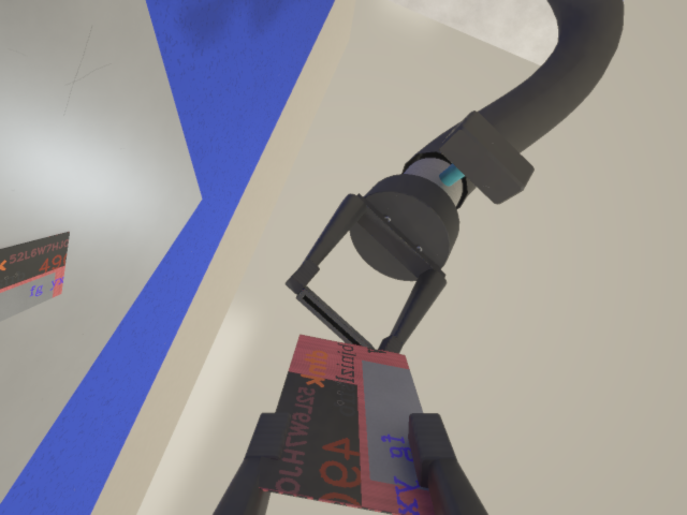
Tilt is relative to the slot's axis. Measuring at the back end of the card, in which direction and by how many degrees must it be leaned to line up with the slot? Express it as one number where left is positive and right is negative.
-7°
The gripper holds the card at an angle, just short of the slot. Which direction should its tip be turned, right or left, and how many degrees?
Left, 7 degrees
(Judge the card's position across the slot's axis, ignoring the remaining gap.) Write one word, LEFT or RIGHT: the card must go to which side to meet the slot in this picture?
LEFT
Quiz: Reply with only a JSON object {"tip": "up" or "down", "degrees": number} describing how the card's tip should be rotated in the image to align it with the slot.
{"tip": "down", "degrees": 15}
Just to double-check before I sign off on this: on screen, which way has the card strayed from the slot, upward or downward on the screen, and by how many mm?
Downward, 4 mm
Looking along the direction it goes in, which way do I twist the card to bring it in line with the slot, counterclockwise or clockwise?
Twist it 31° clockwise.
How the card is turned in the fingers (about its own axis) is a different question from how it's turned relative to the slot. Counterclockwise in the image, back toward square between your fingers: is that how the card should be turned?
Yes
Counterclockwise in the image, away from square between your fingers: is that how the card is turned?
No
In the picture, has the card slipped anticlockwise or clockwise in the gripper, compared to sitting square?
clockwise
